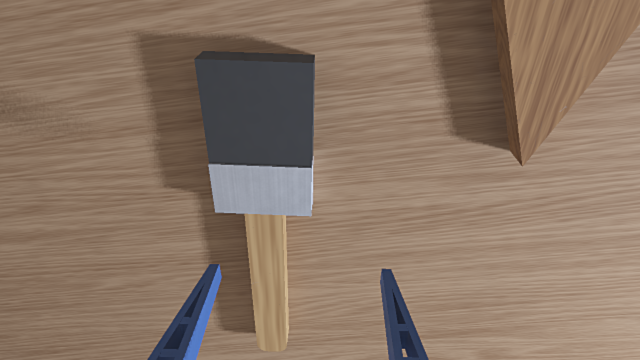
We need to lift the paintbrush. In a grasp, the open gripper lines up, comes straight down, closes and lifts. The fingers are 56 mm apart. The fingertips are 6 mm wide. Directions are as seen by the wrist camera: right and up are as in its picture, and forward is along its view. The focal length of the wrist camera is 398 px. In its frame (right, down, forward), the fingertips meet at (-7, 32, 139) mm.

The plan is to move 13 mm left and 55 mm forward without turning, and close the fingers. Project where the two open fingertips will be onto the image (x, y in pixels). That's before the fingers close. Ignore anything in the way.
(221, 245) and (336, 248)

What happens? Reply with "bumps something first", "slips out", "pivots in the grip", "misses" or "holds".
misses
